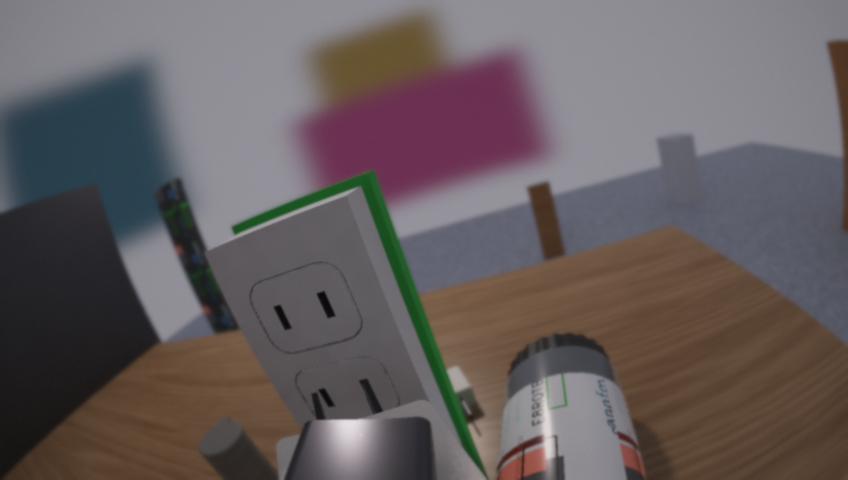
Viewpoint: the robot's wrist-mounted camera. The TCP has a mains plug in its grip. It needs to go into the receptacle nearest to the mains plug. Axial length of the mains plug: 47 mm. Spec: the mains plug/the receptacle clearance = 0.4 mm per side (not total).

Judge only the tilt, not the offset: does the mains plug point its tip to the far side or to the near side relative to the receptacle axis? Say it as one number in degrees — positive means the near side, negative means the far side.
-9
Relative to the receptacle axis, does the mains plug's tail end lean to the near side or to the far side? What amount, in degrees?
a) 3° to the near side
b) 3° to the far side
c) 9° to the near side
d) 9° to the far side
c
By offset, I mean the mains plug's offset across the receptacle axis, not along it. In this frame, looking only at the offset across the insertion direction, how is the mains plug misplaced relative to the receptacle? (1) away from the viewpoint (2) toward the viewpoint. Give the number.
2
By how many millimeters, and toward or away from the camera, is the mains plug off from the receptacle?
7 mm toward the camera.
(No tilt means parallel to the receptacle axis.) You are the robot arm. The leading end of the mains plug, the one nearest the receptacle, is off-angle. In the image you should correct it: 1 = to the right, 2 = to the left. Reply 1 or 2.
1
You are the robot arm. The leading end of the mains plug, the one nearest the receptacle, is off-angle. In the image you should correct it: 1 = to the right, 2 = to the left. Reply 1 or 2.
1
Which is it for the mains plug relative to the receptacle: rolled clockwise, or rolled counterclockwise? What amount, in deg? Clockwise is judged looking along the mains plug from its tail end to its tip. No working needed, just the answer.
Clockwise, 12°
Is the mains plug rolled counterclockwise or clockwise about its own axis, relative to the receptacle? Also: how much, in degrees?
Clockwise, 12°
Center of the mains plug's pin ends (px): (342, 395)
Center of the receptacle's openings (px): (346, 393)
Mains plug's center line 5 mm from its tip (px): (346, 407)
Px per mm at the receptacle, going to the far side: 2.6
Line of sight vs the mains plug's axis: 38°
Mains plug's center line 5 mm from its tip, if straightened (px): (338, 408)
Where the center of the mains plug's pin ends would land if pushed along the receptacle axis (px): (347, 374)
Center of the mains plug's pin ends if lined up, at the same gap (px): (341, 415)
